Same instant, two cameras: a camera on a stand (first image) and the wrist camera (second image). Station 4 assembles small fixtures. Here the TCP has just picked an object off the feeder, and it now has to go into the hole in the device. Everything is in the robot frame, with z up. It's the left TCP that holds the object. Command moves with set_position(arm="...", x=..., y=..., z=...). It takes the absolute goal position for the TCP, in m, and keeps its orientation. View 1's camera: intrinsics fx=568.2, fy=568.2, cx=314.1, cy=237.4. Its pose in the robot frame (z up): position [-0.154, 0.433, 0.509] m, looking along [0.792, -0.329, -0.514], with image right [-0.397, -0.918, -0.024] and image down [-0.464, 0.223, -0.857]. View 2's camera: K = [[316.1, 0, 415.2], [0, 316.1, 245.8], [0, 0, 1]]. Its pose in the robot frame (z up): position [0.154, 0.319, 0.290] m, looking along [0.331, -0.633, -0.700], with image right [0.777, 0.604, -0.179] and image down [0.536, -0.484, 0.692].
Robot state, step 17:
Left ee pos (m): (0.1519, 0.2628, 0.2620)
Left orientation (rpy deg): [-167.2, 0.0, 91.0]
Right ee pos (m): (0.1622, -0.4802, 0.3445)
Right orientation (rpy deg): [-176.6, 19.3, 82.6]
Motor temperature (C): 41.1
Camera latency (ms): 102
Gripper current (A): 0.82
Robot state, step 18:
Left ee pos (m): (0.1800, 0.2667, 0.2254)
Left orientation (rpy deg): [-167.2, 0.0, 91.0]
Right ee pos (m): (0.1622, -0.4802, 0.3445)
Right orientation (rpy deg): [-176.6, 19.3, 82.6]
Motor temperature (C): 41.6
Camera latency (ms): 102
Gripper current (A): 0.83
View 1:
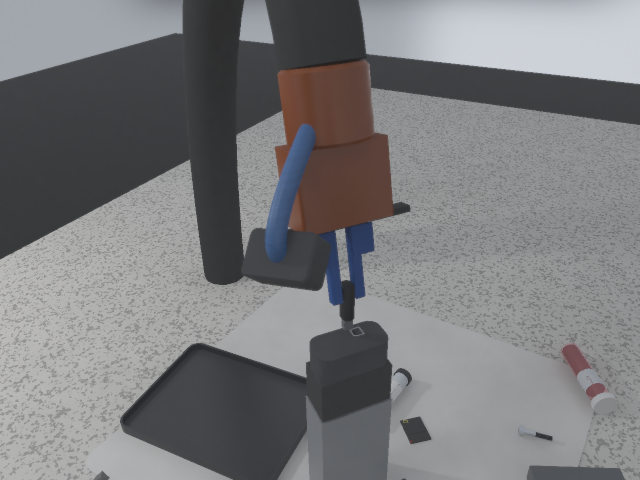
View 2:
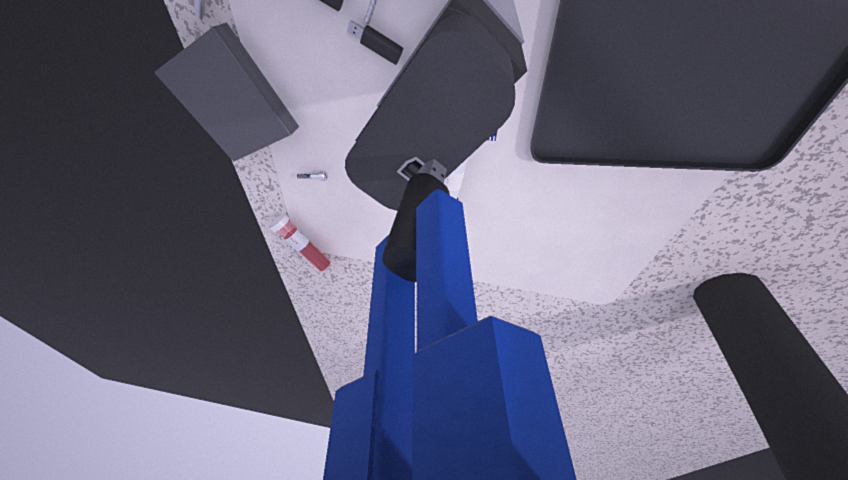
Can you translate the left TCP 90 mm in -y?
set_position(arm="left", x=0.1800, y=0.1767, z=0.2254)

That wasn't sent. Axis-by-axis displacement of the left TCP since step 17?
(0.0281, 0.0039, -0.0366)
